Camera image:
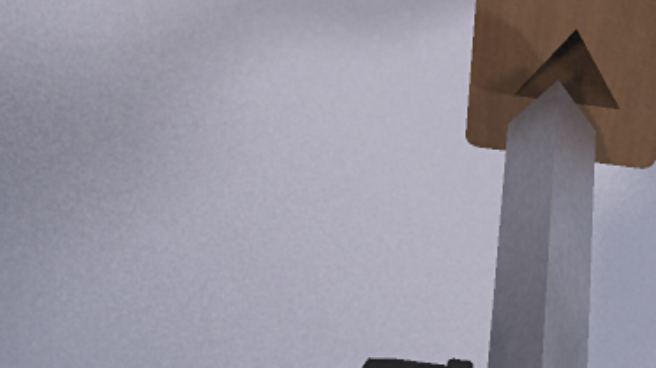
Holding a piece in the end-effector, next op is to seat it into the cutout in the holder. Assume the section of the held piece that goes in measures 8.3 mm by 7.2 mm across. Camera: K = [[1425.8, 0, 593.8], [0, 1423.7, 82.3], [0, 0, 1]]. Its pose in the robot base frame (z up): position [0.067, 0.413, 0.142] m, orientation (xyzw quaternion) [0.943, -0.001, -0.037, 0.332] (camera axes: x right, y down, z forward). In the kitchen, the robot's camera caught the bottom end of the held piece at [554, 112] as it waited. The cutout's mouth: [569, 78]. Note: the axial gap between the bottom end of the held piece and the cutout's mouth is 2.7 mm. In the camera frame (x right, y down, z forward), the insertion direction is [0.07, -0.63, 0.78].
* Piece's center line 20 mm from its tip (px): [543, 300]
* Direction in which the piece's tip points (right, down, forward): [0.03, -0.77, 0.63]
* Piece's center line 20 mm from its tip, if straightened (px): [531, 269]
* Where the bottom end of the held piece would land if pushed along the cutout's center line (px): [556, 94]

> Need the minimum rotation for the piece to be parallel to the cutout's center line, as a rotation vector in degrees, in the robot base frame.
[-12, -2, 0]

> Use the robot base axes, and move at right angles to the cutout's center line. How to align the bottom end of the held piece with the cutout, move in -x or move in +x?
+x

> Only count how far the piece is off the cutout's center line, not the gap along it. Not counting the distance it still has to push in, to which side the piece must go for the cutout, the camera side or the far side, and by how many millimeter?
To the camera side, 2.1 mm.

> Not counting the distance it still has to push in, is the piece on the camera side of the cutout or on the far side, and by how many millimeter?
On the far side, 2.1 mm.

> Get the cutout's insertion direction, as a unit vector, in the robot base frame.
[0.00, 0.00, -1.00]

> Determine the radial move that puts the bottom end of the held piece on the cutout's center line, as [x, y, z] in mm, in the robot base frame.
[1.3, 1.9, 0.0]

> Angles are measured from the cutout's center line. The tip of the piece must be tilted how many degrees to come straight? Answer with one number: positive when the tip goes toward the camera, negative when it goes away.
-12°

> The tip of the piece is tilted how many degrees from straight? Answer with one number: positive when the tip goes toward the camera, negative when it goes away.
+12°

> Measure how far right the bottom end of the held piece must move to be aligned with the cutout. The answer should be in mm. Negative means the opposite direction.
1.0

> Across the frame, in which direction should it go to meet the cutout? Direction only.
right

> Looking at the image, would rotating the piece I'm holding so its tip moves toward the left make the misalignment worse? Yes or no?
Yes

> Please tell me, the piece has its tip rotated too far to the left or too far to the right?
Too far to the left.
